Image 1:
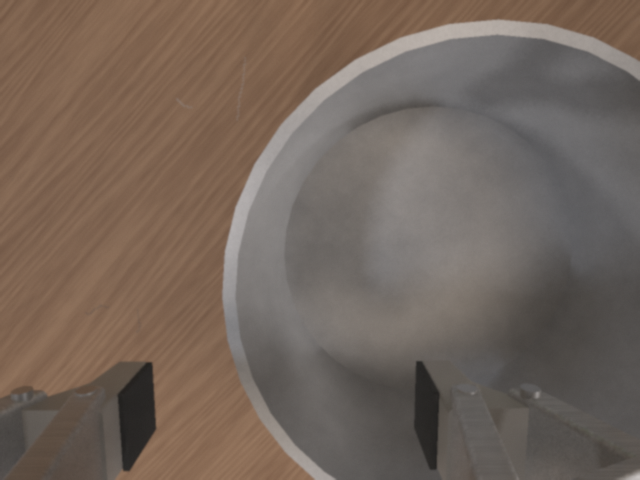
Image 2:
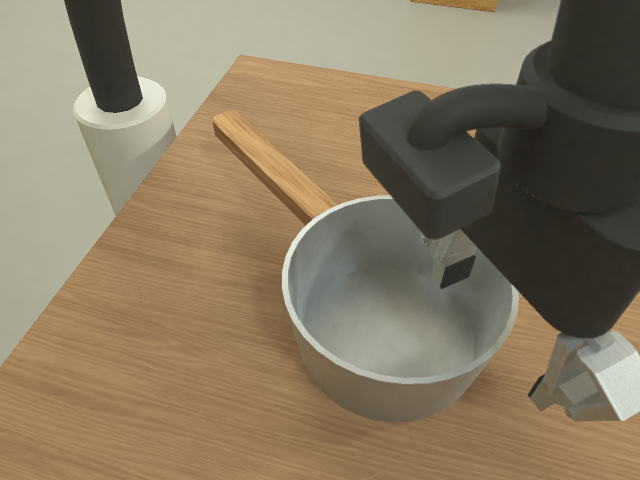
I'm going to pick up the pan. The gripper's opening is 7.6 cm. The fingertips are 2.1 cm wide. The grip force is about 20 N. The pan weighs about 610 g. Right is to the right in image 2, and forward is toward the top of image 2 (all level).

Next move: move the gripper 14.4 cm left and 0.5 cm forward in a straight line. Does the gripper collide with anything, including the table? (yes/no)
yes
